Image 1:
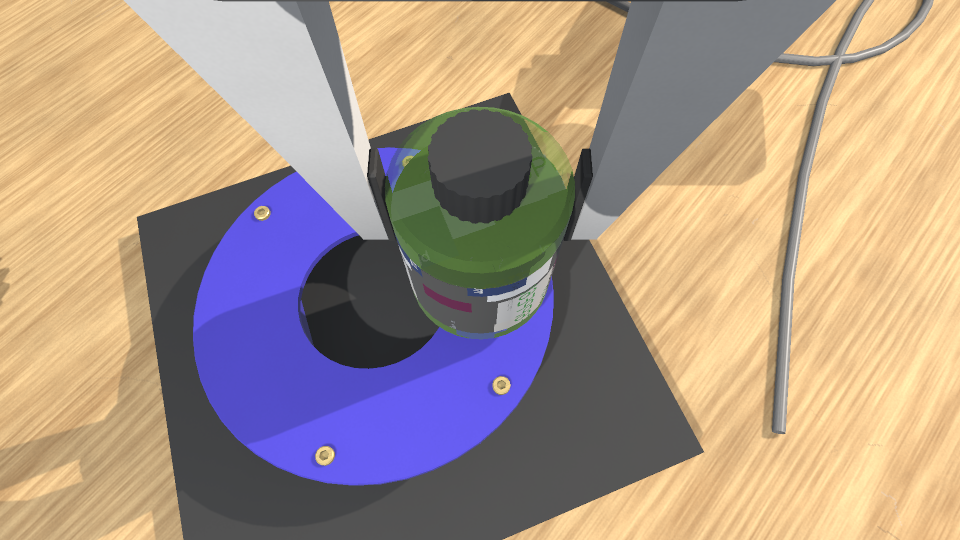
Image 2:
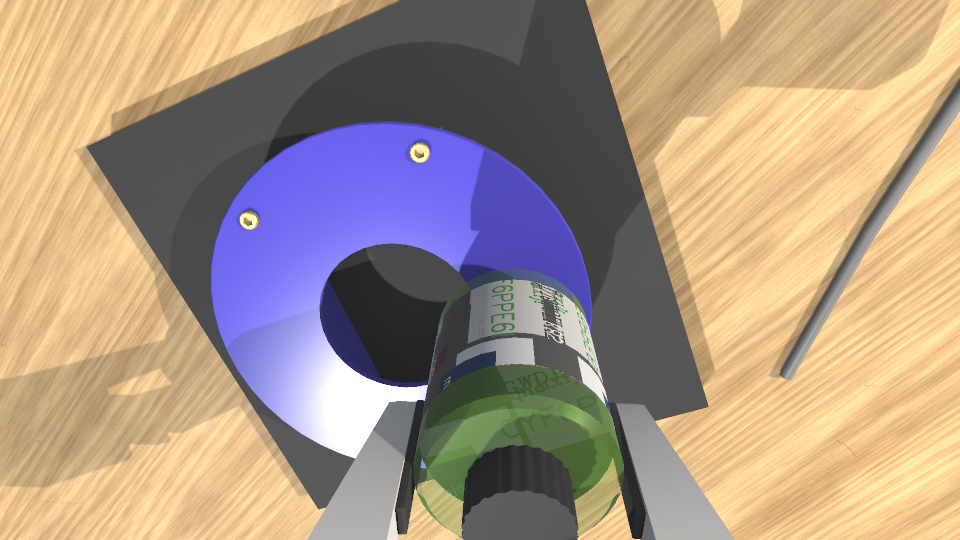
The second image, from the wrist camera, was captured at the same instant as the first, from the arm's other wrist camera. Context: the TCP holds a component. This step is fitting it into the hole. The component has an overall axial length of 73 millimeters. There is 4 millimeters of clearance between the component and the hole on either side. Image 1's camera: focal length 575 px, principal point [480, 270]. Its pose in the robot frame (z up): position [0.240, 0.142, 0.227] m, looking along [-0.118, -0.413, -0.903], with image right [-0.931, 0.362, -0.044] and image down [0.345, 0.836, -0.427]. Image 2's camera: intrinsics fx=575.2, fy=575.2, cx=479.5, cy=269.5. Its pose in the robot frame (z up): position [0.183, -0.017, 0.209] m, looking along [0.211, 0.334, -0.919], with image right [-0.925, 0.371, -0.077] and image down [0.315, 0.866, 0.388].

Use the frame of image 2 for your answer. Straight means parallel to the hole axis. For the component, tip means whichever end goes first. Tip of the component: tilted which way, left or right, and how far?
3° to the left
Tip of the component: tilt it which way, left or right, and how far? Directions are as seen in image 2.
3° to the right
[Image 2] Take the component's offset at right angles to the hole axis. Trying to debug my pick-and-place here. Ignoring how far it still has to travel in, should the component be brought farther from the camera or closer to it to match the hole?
Farther
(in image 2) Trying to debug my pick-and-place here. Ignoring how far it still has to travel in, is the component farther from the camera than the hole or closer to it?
Closer
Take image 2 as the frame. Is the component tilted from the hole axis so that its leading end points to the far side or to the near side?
Near side
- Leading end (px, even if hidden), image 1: [480, 274]
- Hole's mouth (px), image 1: [373, 294]
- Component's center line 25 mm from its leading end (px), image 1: [480, 243]
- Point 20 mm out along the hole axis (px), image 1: [360, 270]
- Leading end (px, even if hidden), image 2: [512, 331]
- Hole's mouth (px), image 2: [398, 319]
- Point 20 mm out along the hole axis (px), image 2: [385, 350]
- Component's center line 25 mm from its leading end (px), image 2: [514, 381]
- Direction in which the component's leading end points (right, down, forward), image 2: [0.03, -0.44, 0.90]
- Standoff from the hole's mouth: 10.3 mm
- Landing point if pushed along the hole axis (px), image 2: [513, 316]
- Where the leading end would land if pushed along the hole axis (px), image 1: [481, 286]
